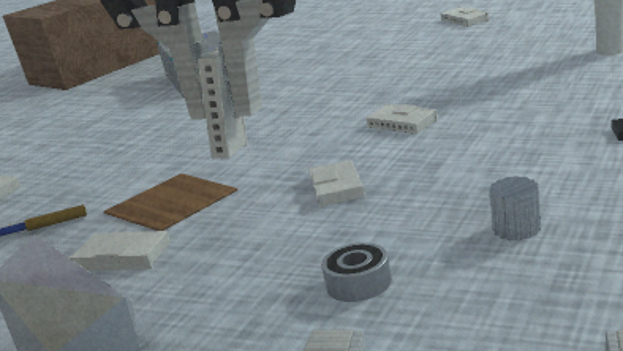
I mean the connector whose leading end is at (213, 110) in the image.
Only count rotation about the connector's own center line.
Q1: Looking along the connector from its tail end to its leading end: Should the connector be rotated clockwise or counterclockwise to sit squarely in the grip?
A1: clockwise

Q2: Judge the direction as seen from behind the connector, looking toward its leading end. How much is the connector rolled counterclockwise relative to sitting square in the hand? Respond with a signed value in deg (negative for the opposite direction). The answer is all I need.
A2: +4
